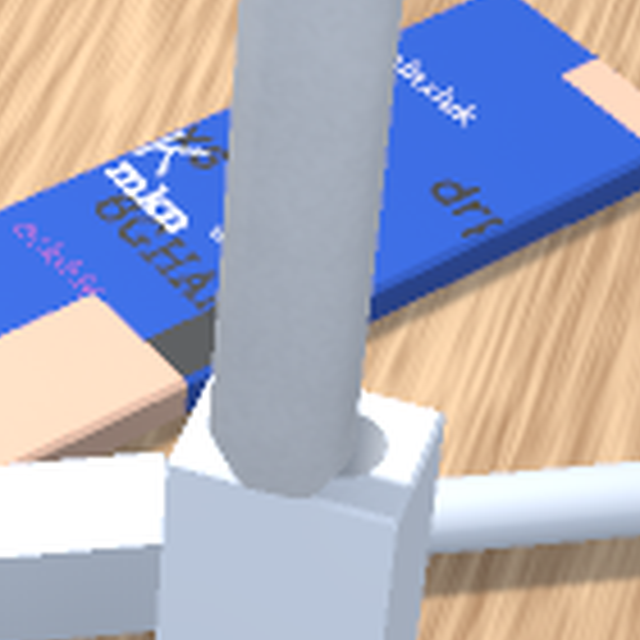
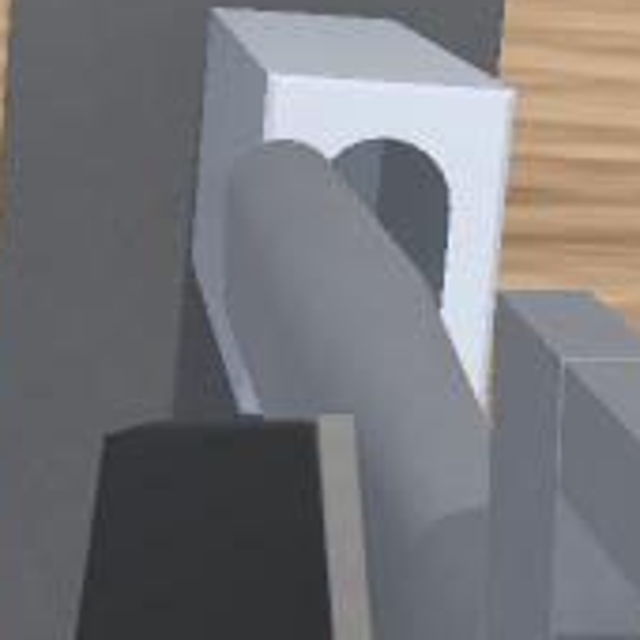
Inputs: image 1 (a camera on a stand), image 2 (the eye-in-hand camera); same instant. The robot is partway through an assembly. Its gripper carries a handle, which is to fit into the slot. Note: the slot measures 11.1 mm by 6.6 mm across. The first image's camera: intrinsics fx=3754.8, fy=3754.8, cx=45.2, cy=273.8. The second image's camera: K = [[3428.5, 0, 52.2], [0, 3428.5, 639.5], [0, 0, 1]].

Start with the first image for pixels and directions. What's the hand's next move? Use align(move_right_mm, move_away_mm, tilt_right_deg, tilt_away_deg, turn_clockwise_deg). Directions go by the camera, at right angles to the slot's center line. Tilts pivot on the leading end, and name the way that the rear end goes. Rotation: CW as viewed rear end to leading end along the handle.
align(1.7, 4.6, 0, 0, 4)
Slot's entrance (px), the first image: (307,434)
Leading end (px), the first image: (277,477)
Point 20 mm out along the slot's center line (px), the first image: (329,213)
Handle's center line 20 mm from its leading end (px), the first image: (297,255)
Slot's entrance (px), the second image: (377,254)
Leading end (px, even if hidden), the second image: (276,236)
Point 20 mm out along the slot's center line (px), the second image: (420,312)
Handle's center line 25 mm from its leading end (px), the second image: (315,308)
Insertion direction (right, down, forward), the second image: [0.00, -0.23, 0.97]
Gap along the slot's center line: 0.1 mm
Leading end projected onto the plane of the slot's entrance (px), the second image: (276,235)
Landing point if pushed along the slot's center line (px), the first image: (277,479)
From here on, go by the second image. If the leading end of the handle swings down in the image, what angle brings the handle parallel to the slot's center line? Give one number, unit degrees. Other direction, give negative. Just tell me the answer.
0
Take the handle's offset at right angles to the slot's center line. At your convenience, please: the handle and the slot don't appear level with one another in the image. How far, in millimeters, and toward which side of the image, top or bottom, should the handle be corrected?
Toward the bottom, 0.9 mm
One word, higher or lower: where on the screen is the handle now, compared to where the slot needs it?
higher
